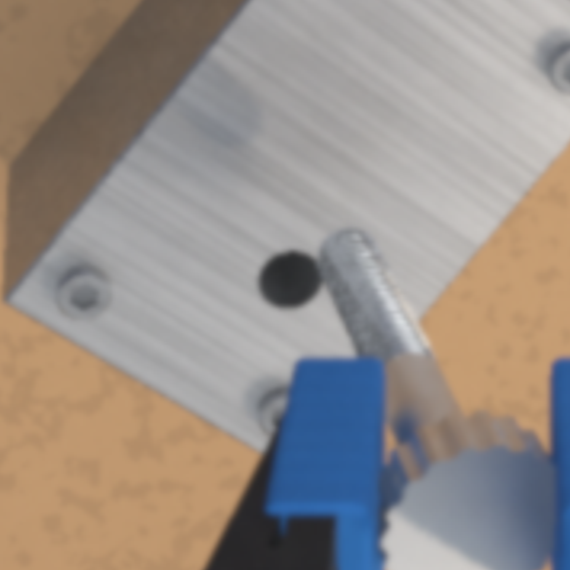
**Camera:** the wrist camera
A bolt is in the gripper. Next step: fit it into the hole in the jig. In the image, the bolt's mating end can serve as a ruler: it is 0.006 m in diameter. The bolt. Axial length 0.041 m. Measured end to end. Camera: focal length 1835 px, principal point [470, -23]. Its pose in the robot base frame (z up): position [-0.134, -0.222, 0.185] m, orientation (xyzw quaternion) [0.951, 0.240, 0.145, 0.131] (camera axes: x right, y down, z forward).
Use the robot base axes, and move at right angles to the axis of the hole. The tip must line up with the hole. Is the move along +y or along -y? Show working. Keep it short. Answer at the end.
Move right ≈ -5.8 mm, along [0.73, 0.68, 0.00]
Move to the far side ≈ 6.2 mm, along [0.68, -0.73, 0.00]
y: -5.8 × 0.68 + 6.2 × -0.73 = -8.5 mm
Answer: -y

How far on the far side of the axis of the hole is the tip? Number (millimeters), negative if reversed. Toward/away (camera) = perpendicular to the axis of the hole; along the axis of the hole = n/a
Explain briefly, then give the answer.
Tip at [346, 254], hole at [290, 279]
Gap along the axis ≈ 9.7 mm
Pushed straight in, it lands at [331, 208]
Its miss has a component of 56.1 px to the near side
Scale that way ≈ 9.07 px/mm
Offset = 56.1 / 9.07 = 6.2 mm
Answer: -6.2

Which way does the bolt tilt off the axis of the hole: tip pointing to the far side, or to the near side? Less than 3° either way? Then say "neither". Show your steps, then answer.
If it were straight, the bolt would be seen about 29° from end-on
It's seen about 33° from end-on
Its back end leans 33 - 29 = 4° to the far side, so its tip points to the near side
Answer: near side

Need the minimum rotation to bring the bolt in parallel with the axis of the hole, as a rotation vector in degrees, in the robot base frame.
[0, -6, 0]

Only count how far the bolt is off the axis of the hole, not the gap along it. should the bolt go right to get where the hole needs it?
no

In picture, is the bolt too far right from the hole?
Yes

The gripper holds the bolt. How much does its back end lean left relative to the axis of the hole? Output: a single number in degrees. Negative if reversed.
-4

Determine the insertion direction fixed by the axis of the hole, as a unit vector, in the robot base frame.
[0.00, 0.00, -1.00]
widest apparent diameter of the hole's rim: 67 px
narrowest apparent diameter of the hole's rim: 58 px
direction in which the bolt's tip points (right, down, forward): [-0.29, -0.36, 0.89]
